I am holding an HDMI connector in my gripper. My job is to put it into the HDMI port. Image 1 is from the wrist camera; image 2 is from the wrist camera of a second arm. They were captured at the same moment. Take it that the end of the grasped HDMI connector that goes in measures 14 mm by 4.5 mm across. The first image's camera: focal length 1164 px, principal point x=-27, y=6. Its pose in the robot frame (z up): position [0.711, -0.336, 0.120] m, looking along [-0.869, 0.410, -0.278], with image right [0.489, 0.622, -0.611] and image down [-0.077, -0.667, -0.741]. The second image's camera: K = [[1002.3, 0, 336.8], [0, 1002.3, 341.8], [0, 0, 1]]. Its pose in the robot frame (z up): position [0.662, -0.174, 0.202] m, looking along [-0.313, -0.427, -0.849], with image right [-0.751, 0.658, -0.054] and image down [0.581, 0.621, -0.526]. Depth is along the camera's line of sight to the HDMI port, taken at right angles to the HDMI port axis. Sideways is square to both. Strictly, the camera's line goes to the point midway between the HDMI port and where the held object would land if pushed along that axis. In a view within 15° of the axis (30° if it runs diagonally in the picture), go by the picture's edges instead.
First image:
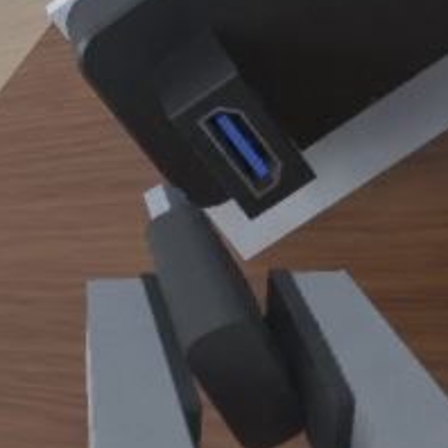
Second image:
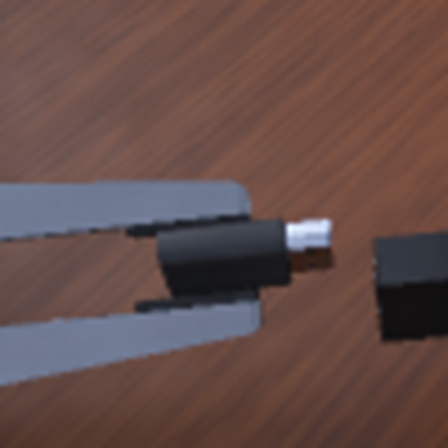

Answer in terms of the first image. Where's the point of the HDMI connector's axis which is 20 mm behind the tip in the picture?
x=216, y=310
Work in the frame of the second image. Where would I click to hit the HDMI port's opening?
x=377, y=292
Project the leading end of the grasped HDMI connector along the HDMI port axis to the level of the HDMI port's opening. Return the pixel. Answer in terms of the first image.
x=171, y=195
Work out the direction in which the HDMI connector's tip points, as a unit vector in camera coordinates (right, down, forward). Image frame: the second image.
[0.99, -0.10, 0.00]
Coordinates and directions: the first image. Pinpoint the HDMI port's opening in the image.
x=244, y=148
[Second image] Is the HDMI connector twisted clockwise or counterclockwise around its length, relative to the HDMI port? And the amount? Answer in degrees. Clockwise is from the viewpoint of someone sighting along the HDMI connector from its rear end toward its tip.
6° clockwise
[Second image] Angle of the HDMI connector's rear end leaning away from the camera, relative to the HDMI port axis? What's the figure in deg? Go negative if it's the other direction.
0
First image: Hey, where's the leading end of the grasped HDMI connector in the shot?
x=182, y=224
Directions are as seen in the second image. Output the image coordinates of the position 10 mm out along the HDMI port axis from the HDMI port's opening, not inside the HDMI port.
x=327, y=297
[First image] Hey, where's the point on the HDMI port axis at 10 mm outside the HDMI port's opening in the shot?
x=263, y=183
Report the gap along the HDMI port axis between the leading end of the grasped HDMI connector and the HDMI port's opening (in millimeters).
8.0
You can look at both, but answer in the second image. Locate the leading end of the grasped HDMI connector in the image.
x=332, y=247
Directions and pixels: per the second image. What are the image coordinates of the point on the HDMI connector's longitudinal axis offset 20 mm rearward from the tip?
x=235, y=257
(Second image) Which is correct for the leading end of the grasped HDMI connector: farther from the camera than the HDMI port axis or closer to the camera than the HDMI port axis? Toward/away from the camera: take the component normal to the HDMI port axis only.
farther
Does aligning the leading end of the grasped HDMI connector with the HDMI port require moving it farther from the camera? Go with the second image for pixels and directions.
no
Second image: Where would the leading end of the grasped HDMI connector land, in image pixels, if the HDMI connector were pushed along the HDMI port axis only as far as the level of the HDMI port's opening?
x=370, y=243
